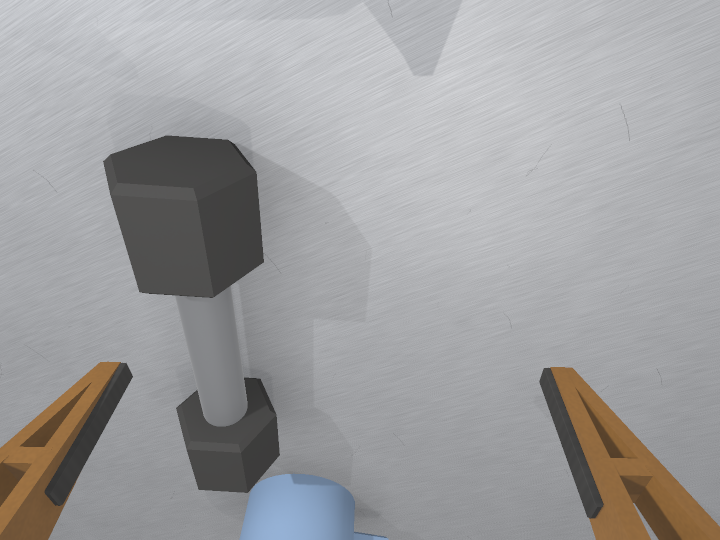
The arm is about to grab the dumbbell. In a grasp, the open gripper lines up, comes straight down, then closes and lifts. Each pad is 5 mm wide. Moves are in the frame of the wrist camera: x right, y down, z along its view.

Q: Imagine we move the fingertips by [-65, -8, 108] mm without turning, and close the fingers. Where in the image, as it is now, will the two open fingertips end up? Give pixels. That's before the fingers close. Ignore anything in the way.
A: [107, 301] and [306, 303]

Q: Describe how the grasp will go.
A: It swings in the fingers, since they grip too far from its center of mass.
